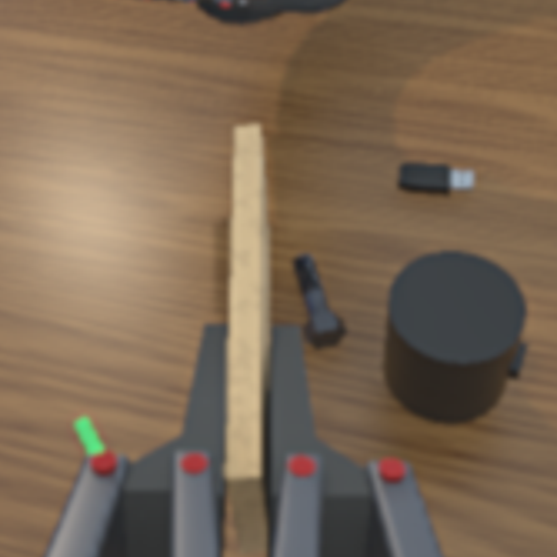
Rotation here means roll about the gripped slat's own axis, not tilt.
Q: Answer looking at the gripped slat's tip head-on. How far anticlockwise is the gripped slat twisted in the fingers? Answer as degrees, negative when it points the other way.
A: -5

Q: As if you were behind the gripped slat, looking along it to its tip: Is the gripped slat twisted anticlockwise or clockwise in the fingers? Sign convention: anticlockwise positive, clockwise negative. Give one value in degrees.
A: 5

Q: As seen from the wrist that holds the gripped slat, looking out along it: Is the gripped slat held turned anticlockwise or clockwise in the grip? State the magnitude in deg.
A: Anticlockwise, 5°
